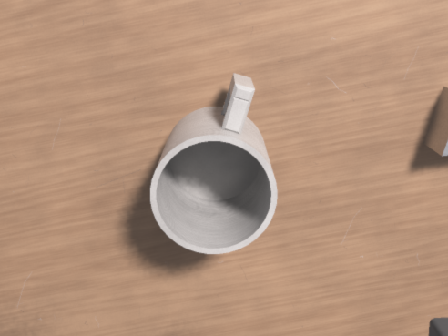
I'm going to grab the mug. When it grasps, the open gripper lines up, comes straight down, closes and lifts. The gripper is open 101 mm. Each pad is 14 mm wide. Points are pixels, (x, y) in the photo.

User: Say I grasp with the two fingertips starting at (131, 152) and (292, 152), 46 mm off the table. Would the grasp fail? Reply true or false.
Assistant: false
